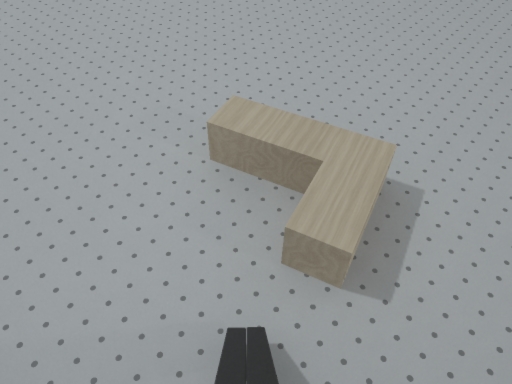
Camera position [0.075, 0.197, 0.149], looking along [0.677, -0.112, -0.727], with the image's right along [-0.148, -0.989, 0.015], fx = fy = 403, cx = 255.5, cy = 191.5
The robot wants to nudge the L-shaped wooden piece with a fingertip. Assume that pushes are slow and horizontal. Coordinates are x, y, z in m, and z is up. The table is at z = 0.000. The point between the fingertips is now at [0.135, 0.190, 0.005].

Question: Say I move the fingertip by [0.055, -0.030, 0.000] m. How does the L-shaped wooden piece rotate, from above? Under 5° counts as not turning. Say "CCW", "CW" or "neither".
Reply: neither
